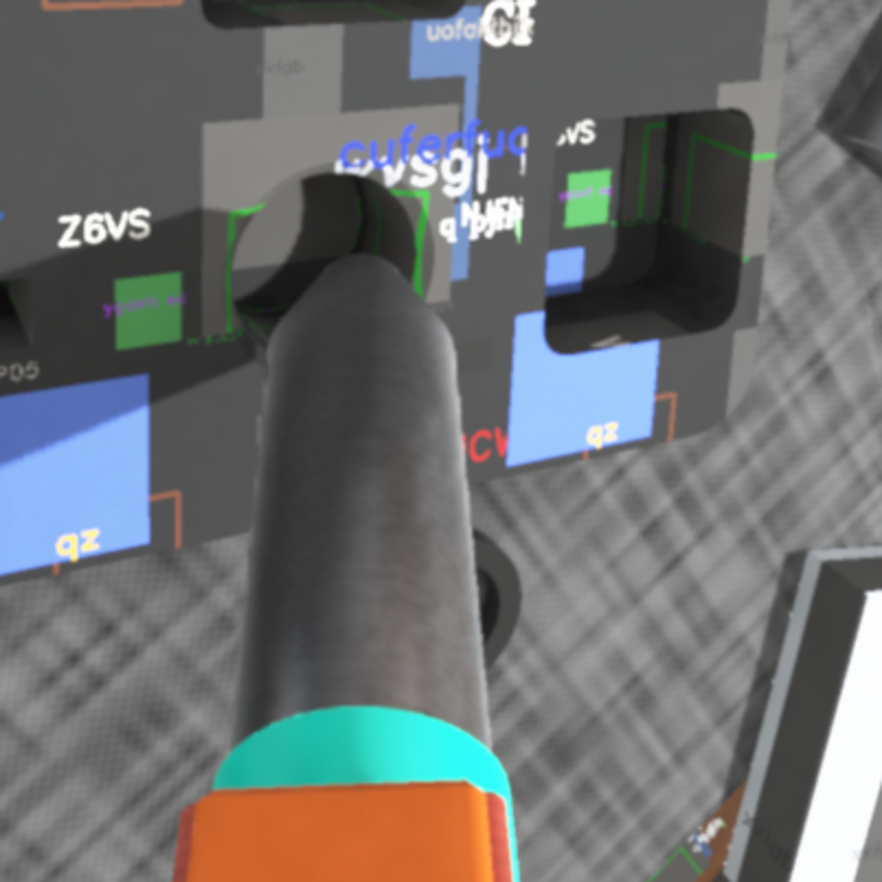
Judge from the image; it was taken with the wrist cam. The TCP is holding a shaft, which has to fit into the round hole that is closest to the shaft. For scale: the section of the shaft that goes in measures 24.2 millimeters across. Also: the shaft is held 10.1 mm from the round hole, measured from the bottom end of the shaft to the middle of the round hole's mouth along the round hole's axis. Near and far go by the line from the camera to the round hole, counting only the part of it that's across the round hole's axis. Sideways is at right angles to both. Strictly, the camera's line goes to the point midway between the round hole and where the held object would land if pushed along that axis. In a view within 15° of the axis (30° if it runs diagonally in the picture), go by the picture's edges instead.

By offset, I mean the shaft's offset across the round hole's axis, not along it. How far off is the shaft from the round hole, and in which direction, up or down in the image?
1 mm up
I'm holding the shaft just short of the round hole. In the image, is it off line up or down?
up
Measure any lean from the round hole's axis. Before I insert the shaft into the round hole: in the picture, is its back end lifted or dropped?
Dropped
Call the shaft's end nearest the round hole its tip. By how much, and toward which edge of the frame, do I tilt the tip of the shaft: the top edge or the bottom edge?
29° toward the bottom edge
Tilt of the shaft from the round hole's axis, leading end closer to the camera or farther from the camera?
farther
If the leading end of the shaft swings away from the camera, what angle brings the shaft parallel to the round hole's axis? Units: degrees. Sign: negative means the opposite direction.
-4
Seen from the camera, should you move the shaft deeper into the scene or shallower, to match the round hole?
Deeper
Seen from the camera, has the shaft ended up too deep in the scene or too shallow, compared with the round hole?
Too shallow
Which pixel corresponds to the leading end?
[361, 287]
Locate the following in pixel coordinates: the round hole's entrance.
[332, 273]
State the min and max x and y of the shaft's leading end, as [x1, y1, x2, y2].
[319, 253, 403, 319]
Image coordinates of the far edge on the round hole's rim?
[395, 328]
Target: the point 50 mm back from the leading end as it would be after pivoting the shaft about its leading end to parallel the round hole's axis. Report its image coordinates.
[560, 459]
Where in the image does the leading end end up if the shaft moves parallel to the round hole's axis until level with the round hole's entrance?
[332, 262]
